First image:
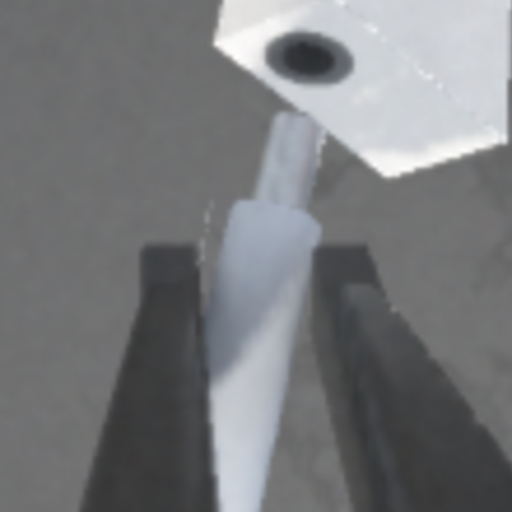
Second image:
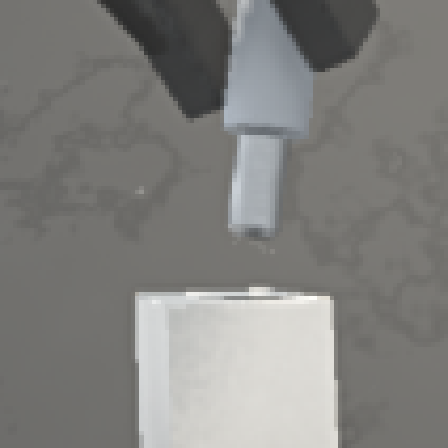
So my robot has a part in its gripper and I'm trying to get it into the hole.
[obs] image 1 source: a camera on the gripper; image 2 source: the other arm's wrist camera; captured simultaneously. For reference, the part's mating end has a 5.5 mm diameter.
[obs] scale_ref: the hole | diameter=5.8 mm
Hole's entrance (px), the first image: [308, 59]
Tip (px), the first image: [300, 119]
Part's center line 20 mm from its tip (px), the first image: [255, 307]
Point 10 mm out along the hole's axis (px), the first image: [296, 140]
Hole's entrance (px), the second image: [246, 298]
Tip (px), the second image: [252, 236]
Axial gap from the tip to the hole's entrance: 6.3 mm
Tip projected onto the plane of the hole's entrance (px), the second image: [255, 297]
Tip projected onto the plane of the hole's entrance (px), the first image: [307, 68]
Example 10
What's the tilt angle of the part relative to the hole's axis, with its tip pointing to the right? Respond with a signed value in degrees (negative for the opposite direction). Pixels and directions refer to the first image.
4
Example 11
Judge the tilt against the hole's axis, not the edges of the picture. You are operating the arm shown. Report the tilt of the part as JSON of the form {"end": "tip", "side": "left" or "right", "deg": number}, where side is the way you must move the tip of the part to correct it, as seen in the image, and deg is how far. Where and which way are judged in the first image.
{"end": "tip", "side": "left", "deg": 4}
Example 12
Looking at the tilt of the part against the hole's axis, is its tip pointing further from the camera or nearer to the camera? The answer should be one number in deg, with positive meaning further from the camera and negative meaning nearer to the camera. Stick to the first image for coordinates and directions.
-9
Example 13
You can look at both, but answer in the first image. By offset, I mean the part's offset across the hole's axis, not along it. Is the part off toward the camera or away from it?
away
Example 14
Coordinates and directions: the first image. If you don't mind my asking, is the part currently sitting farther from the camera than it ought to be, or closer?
farther
